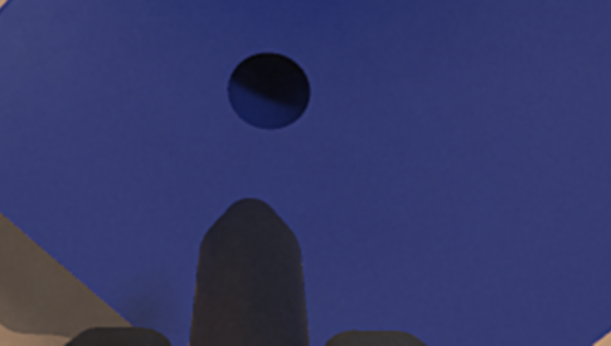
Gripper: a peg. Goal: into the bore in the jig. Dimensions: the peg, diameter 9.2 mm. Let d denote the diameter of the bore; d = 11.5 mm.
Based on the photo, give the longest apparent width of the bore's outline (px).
83
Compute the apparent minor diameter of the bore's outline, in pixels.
77
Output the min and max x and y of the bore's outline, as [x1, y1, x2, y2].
[227, 52, 310, 129]
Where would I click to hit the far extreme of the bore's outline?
(265, 129)
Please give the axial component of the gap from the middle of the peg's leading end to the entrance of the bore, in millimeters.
34
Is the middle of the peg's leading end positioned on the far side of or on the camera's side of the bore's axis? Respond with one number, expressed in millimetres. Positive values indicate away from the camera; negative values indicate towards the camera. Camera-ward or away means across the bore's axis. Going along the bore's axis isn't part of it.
-1
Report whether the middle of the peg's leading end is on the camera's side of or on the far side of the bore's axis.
camera's side
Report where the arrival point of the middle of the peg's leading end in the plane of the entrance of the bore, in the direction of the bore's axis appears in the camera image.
(265, 81)
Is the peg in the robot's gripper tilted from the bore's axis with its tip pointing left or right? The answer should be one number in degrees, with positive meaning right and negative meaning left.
-3
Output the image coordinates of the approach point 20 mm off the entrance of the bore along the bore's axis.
(262, 164)
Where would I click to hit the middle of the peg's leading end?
(250, 221)
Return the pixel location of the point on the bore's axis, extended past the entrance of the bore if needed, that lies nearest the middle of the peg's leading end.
(255, 234)
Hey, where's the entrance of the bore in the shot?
(268, 91)
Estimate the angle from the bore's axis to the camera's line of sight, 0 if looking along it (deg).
24
